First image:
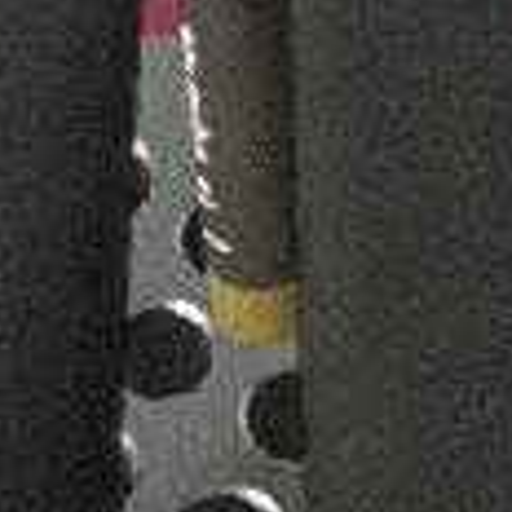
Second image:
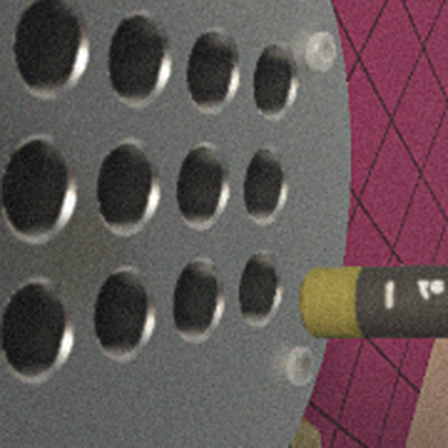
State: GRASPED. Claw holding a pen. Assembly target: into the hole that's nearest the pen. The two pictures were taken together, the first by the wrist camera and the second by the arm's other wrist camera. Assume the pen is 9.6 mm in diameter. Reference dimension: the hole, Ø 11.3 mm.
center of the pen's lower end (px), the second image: (309, 302)
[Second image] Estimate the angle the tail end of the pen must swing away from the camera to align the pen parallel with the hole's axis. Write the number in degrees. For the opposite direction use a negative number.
-7
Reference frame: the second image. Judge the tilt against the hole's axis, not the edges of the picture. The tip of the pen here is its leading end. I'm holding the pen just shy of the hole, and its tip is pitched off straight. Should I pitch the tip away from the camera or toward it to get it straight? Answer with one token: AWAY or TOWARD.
AWAY
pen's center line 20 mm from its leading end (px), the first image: (251, 164)
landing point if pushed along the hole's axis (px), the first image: (268, 411)
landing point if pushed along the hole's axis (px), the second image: (194, 280)
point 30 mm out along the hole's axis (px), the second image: (367, 333)
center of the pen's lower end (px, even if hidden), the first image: (265, 313)
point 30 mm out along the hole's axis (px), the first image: (301, 268)
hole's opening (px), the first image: (300, 412)
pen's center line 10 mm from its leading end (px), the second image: (376, 302)
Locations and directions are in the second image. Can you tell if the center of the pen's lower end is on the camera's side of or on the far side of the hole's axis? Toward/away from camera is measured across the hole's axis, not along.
camera's side
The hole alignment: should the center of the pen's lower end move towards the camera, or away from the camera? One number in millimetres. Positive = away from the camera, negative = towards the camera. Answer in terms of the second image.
1.9
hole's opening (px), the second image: (199, 300)
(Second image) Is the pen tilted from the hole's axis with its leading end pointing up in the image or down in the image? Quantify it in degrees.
9° down
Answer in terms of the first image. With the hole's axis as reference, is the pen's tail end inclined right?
no
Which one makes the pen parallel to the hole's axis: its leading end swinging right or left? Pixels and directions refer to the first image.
left
